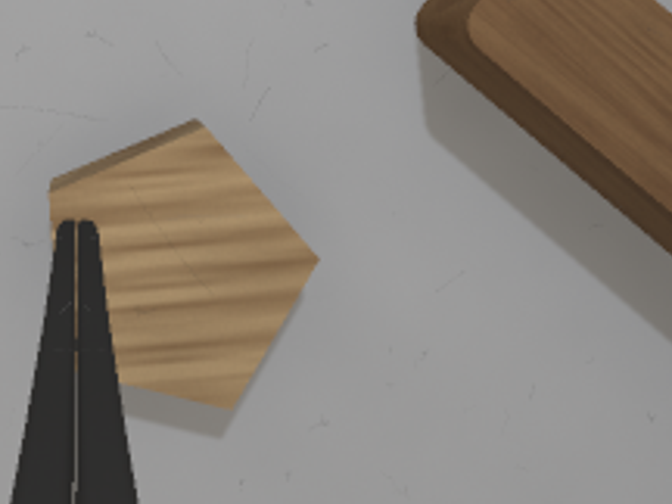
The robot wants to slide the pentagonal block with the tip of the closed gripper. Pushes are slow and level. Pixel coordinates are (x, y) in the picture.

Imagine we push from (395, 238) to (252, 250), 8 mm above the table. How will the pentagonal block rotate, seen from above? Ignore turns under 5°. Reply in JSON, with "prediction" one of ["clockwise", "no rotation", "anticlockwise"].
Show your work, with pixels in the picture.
In the picture, it goes mostly left.
The center of mass is at (169, 260).
The push's line passes through the center of mass.
Pushing left, through the center of mass, slides it with almost no turn.
Answer: {"prediction": "no rotation"}
